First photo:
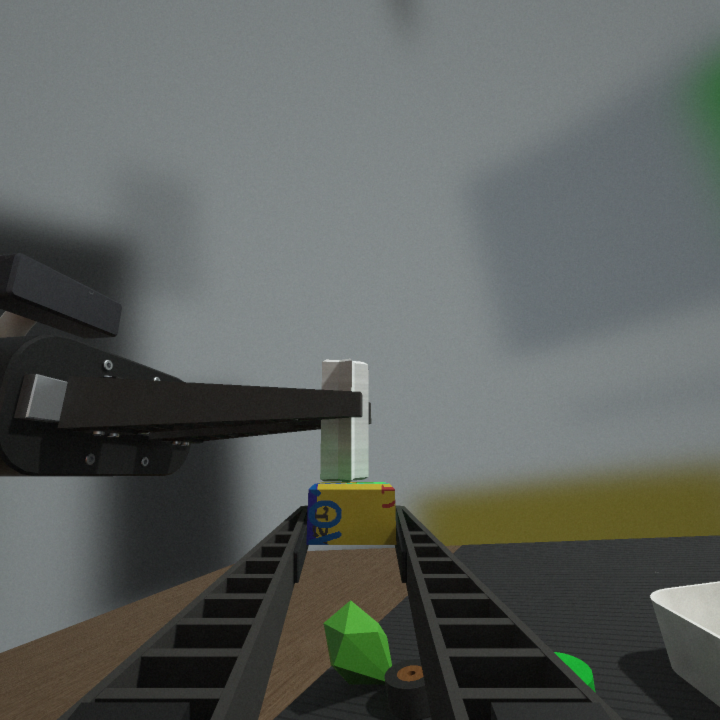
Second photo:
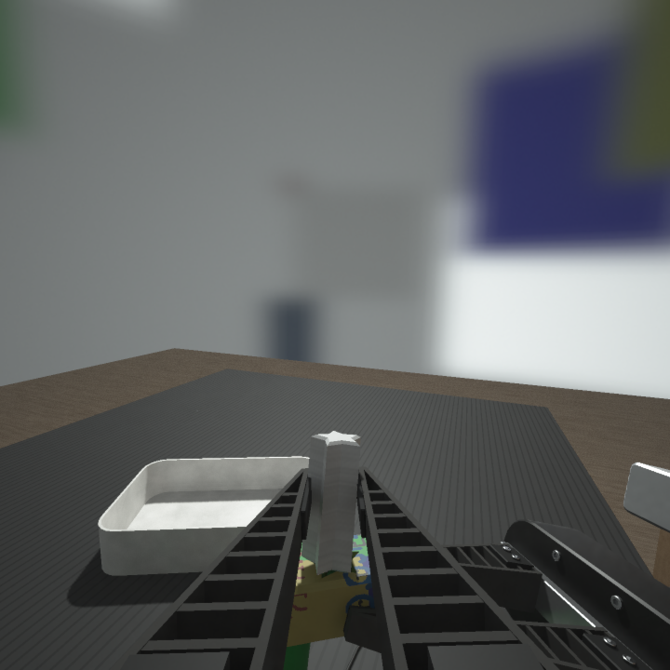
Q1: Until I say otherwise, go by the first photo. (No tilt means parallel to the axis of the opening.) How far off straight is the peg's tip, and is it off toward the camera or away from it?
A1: 6°, away from the camera
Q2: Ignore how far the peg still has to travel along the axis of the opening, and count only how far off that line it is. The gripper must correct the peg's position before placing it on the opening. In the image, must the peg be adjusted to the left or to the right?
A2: To the right
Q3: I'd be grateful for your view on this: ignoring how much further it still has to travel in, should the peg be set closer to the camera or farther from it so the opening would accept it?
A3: closer
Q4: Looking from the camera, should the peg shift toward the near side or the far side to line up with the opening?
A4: Near side
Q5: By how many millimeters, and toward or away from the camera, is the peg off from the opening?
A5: 3 mm away from the camera.
